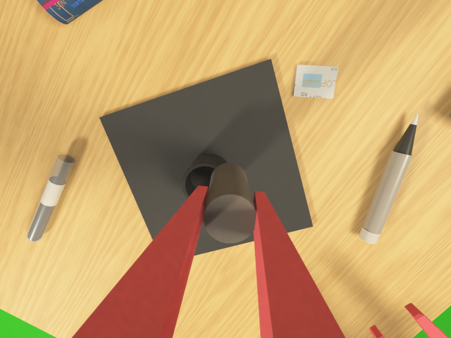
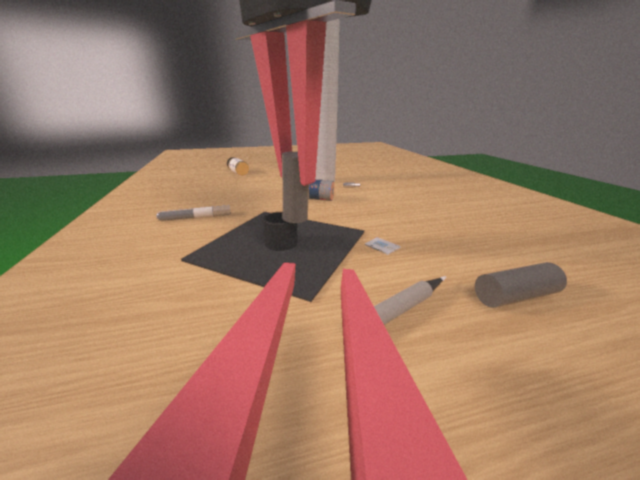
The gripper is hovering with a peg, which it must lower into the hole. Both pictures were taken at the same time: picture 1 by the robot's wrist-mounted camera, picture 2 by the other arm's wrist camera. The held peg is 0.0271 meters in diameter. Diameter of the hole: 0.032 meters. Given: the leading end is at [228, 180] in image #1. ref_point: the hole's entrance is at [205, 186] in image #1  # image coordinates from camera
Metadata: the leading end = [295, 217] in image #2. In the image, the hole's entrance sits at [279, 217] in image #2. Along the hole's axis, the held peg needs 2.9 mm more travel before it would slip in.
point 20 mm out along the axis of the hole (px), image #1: [201, 195]
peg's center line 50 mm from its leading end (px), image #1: [229, 207]
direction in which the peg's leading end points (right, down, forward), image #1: [0.00, -0.26, 0.97]
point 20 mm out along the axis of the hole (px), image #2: [278, 199]
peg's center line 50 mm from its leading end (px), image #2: [296, 170]
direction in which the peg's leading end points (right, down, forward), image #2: [-0.05, 0.87, 0.49]
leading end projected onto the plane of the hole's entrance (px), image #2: [295, 220]
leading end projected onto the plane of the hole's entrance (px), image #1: [229, 178]

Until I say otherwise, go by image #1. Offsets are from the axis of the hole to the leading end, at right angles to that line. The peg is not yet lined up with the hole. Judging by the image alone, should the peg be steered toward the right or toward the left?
Toward the left

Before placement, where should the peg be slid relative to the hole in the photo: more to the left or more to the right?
It should be slid more to the left.

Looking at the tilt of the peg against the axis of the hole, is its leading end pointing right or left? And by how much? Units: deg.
left, 3°

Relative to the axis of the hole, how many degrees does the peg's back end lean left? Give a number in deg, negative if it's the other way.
-3

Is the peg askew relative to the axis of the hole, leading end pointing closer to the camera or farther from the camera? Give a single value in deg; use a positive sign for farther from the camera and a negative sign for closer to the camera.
+2

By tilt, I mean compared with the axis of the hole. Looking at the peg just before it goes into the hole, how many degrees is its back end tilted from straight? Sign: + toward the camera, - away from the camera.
+2°

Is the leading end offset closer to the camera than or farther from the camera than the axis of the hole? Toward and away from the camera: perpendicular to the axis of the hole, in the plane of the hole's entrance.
closer

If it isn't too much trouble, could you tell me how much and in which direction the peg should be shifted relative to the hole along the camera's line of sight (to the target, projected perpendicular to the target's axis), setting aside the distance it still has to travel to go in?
10.6 mm away from the camera

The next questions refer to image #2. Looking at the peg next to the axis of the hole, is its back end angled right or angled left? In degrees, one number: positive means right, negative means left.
+3

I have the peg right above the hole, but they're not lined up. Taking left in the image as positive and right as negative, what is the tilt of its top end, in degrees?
-3°
